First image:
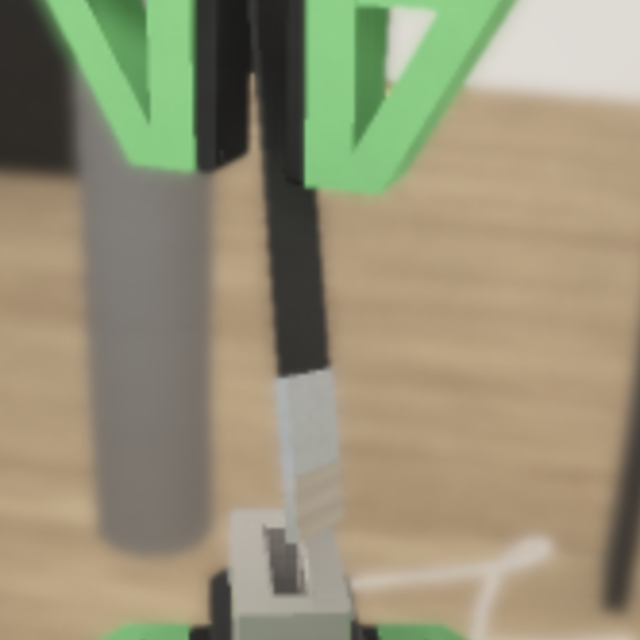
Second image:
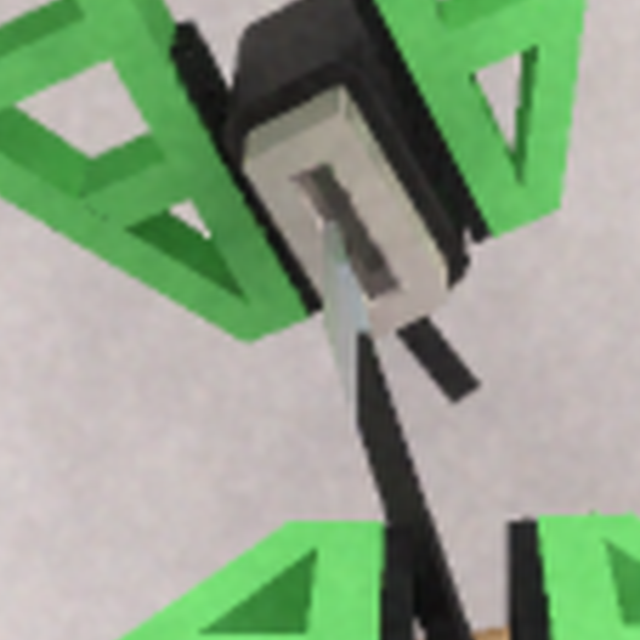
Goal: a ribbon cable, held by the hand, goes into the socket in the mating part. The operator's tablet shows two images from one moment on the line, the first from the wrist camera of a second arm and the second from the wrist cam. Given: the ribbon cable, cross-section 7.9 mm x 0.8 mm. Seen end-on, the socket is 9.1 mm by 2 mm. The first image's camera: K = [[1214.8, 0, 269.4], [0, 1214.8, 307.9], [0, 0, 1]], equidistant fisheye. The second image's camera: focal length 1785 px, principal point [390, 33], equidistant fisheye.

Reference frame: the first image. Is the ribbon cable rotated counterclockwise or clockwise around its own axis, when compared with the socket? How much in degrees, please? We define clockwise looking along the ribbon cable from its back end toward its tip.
26 deg clockwise

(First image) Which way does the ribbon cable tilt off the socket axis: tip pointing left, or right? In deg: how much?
5 deg right

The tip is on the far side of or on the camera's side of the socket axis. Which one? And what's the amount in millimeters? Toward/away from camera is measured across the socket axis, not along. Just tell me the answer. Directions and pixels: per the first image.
1.5 mm to the far side

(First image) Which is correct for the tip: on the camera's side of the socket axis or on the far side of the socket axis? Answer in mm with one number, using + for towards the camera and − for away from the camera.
-1.5

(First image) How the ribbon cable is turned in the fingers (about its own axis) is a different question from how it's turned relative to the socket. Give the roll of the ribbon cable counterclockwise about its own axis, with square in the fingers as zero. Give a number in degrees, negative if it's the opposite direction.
-2

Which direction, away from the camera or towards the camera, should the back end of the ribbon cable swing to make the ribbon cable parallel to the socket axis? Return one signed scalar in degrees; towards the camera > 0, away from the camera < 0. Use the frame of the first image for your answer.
17
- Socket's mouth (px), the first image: [286, 556]
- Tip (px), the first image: [316, 529]
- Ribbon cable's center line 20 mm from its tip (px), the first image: [293, 212]
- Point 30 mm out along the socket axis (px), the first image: [289, 68]
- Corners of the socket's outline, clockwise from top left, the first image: [266, 524], [296, 523], [308, 592], [274, 593]
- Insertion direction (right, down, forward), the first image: [0.00, 0.96, 0.29]
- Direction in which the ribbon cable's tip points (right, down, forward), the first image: [0.08, 1.00, 0.00]
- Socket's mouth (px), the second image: [348, 234]
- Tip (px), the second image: [329, 275]
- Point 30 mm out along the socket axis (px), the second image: [354, 505]
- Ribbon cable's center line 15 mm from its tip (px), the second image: [384, 447]
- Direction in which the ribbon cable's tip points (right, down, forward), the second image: [-0.22, -0.50, 0.84]
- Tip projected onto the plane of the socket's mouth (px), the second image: [329, 267]
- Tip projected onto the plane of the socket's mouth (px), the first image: [316, 546]
